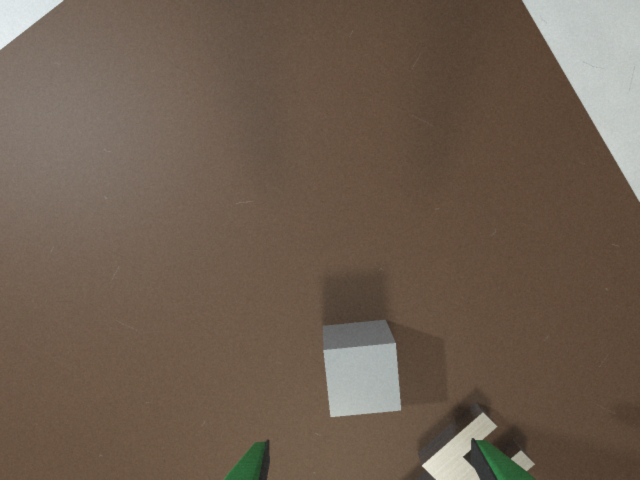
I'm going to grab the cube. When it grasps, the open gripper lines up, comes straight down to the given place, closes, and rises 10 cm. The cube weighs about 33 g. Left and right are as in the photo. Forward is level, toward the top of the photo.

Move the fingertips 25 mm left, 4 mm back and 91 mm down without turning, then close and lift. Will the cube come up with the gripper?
No

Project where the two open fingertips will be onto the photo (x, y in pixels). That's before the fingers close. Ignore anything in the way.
[240, 353] and [367, 352]
